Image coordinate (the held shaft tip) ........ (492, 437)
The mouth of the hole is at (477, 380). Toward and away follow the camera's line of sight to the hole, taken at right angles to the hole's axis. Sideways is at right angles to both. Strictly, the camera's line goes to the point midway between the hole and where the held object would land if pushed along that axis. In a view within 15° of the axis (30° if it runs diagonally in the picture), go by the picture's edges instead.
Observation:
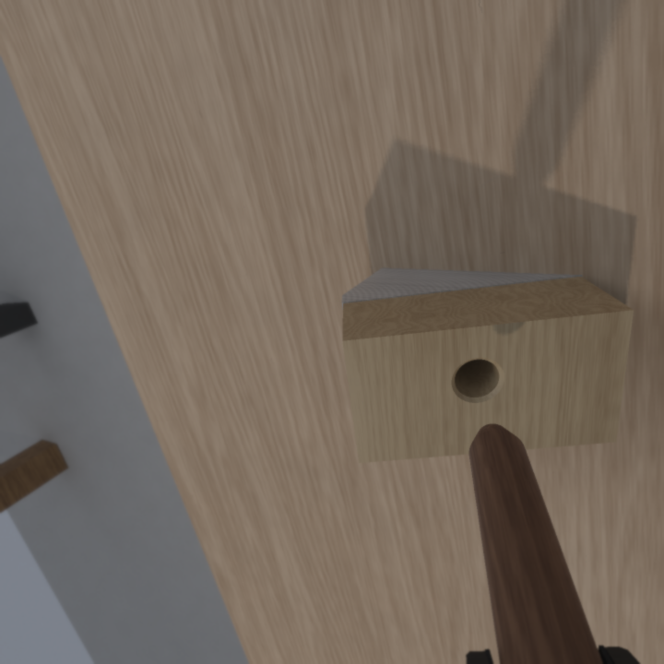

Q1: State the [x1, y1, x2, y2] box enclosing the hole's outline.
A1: [455, 361, 500, 399]
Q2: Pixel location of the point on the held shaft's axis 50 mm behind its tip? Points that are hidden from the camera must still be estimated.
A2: (518, 540)
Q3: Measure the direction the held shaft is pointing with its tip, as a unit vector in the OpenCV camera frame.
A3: [0.21, -0.30, 0.93]
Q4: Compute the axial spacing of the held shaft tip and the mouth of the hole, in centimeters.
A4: 3.44 cm
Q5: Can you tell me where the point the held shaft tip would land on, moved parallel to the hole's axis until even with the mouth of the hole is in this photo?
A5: (469, 386)
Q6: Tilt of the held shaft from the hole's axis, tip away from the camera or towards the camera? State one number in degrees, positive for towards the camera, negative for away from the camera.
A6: -10
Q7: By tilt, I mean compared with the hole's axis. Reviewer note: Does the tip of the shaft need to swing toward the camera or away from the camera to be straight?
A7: The tip needs to swing 10° toward the camera.
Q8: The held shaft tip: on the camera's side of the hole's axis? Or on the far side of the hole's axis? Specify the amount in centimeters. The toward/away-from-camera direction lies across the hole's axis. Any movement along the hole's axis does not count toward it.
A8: far side, 0.11 cm
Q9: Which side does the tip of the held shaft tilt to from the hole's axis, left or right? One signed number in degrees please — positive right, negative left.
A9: 6
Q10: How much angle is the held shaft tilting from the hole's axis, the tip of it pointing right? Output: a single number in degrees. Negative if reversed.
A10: 6
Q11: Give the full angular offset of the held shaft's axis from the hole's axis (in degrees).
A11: 11°
